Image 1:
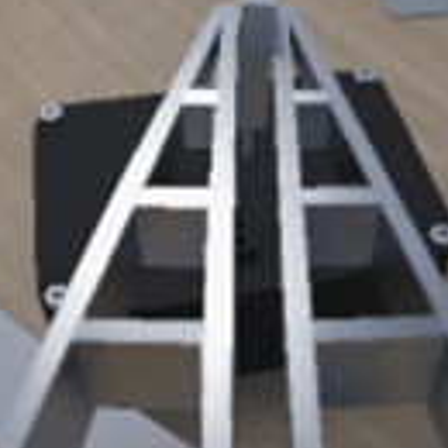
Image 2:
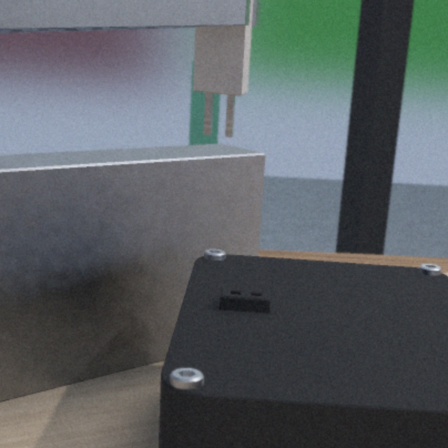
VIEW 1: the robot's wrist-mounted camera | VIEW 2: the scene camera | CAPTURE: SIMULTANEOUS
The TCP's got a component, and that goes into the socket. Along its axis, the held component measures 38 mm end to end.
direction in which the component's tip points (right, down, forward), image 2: [-0.07, 0.92, 0.39]
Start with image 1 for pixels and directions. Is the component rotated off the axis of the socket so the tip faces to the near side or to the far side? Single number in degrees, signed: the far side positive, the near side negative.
-1
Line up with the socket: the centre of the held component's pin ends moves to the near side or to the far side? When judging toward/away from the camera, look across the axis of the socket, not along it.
far side
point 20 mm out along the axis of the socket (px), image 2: x=251, y=213
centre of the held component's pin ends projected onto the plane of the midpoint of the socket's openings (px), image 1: x=247, y=260
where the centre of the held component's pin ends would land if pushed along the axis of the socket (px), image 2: x=210, y=291
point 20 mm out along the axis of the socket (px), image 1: x=237, y=175
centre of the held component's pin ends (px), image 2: x=218, y=135
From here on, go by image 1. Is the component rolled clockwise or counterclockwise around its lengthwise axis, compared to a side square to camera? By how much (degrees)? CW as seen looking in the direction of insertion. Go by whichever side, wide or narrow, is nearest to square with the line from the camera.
Can't tell exactly from this view: probably between 19° clockwise and 19° counterclockwise. A closer look or another angle would help.
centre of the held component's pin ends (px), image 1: x=246, y=145
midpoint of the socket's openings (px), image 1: x=238, y=232
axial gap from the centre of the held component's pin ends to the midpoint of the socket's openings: 37.6 mm
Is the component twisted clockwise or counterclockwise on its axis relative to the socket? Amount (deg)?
Can't tell exactly from this view: somewhere between 18° clockwise and 10° counterclockwise. A closer look or another angle would help.
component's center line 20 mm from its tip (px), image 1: x=252, y=67
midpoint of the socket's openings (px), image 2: x=245, y=293
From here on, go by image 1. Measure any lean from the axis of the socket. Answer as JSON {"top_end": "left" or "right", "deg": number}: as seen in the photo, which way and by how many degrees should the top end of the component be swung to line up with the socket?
{"top_end": "left", "deg": 3}
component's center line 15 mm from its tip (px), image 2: x=221, y=67
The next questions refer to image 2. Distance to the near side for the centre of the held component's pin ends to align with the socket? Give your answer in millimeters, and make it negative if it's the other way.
-0.1
